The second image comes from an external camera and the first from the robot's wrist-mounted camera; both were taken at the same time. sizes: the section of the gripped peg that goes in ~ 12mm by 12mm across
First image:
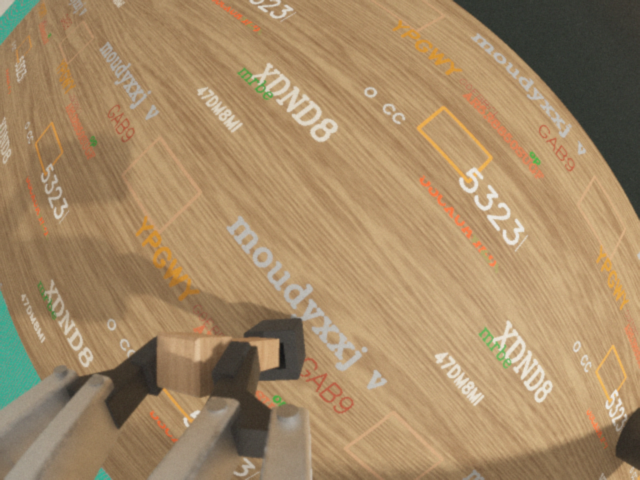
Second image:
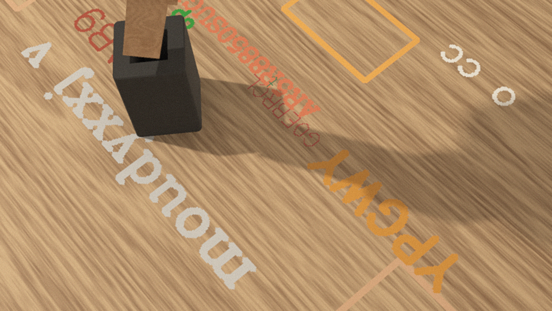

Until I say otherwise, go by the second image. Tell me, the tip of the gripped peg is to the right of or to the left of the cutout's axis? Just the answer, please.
left
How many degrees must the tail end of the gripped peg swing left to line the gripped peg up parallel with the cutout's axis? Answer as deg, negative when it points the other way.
11
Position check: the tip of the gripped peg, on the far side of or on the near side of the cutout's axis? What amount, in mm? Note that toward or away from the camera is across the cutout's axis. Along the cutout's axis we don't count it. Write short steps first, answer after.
The second image: leading end at (142, 40), cutout at (148, 46)
The first image: leading end at (266, 351), cutout at (271, 356)
Let g be the gap along the axis, d the offset away from the second image's camera, and s the offset to the right in the second image
s ≈ -1.5 mm
In the second image it looks 2.4 mm out along the axis: 0.62 g + 0.79 d = 2.4
In the first image it looks -3.0 mm across the axis (right is positive): 0.81 d - 0.58 s = -3.0
Solving: g = 10.0 mm, d = -4.8 mm
=> 4.8 mm to the near side
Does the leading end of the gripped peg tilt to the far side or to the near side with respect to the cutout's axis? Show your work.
Leading end at (142, 40)
20 mm back along its center line: (145, 11)
If it were straight, that would be at (129, 2)
The difference has a component of 11.5 px to the near side
At about 2.49 px/mm, that's 11.5 / 2.49 = 4.6 mm
Its tail end leans asin(4.6 / 20) = 13° that way, so its leading end points to the far side
=> far side
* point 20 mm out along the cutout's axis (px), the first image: (262, 369)
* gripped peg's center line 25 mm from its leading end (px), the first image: (235, 356)
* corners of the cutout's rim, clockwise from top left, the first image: (256, 343), (283, 342), (286, 369), (259, 369)
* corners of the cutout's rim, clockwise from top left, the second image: (130, 32), (167, 28), (167, 59), (129, 63)
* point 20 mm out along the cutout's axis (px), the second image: (136, 9)
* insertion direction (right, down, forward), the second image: [0.07, 0.48, 0.87]
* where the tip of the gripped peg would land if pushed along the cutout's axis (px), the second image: (148, 58)
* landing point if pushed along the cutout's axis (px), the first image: (270, 346)
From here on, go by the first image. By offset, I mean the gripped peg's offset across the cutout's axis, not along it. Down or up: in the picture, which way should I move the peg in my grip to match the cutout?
down
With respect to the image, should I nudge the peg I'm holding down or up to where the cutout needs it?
down
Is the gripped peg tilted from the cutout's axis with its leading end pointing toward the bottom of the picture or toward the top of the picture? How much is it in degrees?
9 deg down
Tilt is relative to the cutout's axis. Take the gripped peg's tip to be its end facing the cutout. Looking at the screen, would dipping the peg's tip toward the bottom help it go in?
No
